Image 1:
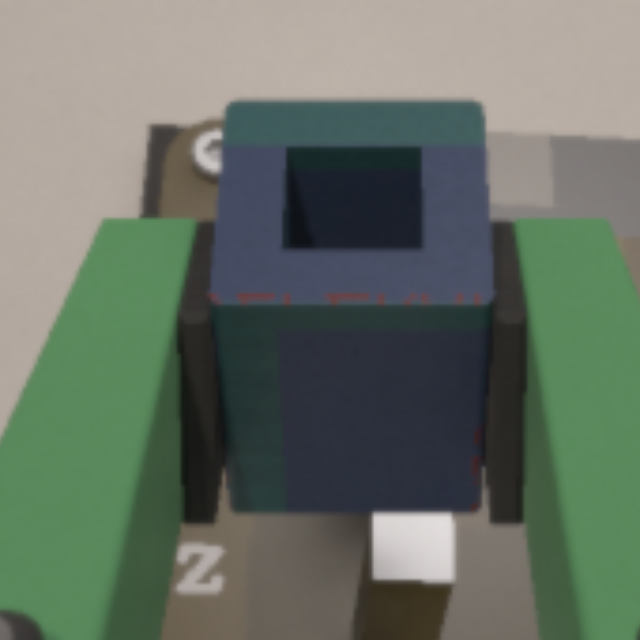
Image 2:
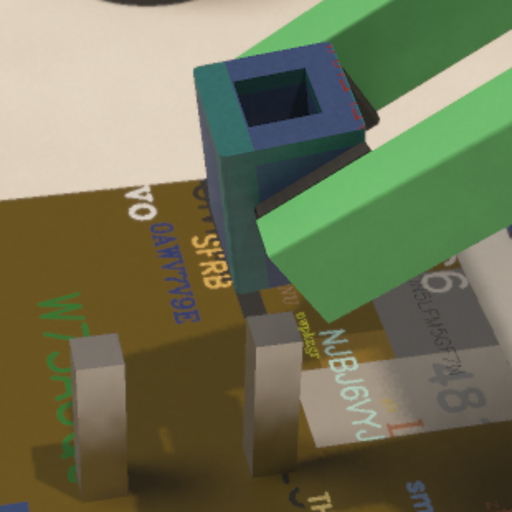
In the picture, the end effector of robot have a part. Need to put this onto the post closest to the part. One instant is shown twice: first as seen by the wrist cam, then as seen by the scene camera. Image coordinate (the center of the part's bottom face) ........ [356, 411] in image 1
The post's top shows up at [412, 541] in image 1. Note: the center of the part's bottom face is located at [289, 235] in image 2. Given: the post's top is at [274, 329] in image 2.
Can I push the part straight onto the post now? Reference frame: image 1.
Not yet. Tilt the part's back end 6° right and 6° closer to the camera, pivoting on its leading end. Shift the part 5.6 mm right and 0.9 mm farther from the camera. Then slide it straight on.
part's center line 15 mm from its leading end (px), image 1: [354, 268]
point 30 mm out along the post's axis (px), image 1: [454, 334]
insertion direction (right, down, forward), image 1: [-0.08, 0.66, 0.74]
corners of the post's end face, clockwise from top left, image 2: [246, 317], [292, 311], [302, 341], [256, 347]
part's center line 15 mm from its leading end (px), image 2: [281, 142]
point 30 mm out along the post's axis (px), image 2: [281, 139]
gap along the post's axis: 19.6 mm
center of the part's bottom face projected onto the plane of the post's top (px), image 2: [284, 357]
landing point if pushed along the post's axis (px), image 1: [337, 539]

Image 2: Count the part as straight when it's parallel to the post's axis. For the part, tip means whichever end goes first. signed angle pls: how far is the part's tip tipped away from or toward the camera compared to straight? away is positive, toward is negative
+6°

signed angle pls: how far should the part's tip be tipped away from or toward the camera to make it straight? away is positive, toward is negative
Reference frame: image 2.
-6°
